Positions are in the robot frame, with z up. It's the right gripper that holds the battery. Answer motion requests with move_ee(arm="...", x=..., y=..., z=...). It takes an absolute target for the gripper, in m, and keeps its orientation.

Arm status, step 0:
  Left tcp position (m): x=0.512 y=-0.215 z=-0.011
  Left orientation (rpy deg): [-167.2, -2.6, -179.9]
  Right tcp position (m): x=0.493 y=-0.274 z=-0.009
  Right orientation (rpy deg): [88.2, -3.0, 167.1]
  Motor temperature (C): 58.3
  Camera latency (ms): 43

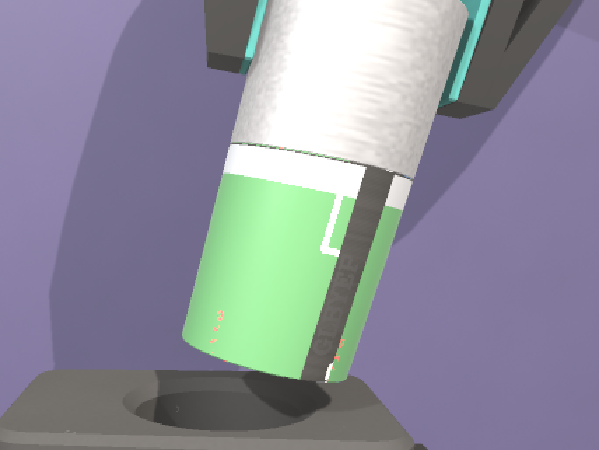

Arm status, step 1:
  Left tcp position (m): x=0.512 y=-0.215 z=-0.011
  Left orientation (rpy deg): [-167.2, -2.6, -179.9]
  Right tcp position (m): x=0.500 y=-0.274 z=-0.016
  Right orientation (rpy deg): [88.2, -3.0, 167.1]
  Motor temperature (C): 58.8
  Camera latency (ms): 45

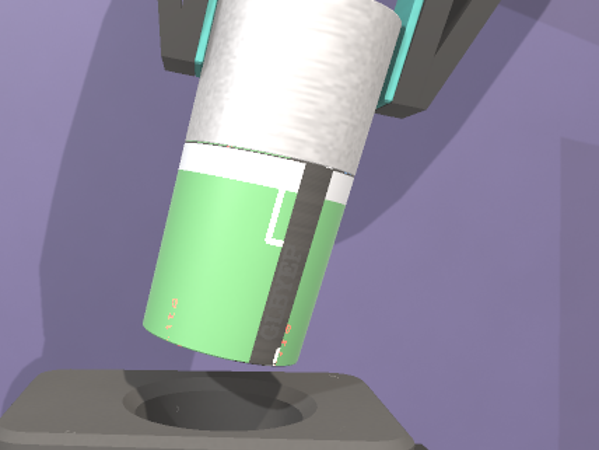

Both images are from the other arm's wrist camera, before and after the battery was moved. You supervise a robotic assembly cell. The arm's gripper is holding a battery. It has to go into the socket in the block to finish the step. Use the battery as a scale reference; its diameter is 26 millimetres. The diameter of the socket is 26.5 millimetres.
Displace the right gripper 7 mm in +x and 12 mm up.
move_ee(arm="right", x=0.507, y=-0.274, z=-0.004)
